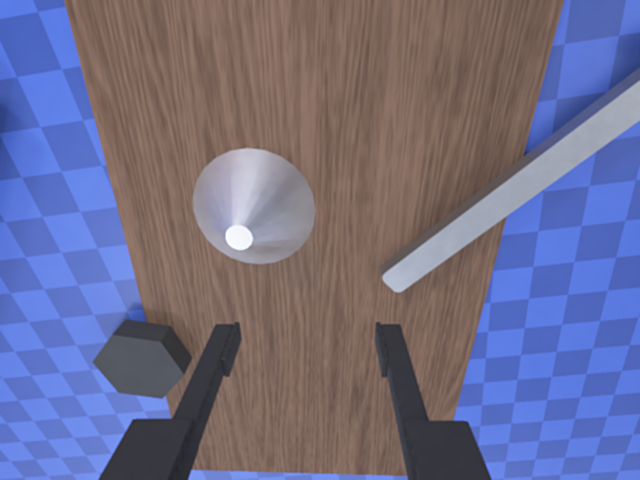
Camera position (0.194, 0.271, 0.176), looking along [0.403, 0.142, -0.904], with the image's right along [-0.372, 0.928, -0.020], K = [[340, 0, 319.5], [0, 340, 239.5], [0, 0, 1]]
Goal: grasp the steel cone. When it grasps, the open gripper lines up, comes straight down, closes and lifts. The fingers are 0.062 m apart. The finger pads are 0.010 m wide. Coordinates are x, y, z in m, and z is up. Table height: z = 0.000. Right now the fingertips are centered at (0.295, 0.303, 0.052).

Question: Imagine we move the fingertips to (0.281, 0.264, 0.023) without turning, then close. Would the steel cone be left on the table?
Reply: Yes.

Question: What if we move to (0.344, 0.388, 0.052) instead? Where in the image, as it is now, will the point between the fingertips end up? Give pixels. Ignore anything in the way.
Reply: (418, 442)

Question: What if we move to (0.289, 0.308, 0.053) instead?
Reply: (322, 325)

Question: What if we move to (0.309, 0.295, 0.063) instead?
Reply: (277, 365)
